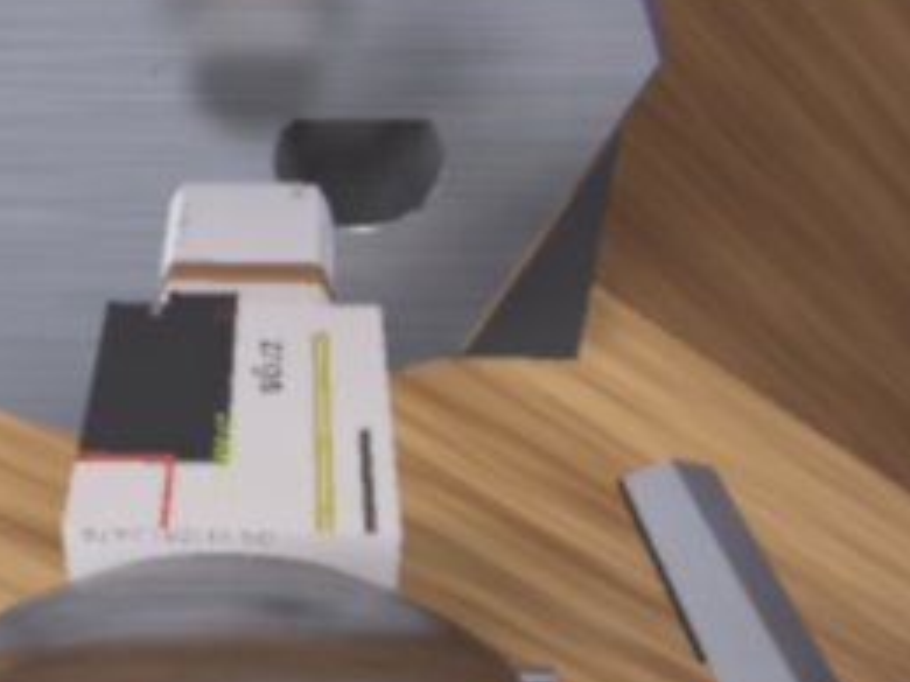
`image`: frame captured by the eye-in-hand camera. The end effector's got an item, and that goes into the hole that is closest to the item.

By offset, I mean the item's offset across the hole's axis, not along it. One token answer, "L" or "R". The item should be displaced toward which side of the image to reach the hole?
R

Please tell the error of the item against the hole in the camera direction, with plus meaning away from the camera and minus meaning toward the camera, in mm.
-3 mm

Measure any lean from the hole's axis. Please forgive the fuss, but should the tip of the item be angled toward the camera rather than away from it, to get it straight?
Yes
